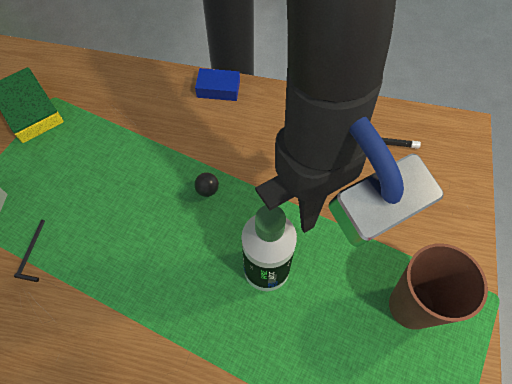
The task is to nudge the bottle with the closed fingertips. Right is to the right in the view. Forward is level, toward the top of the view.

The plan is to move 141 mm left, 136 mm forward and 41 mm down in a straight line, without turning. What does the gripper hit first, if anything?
Nothing
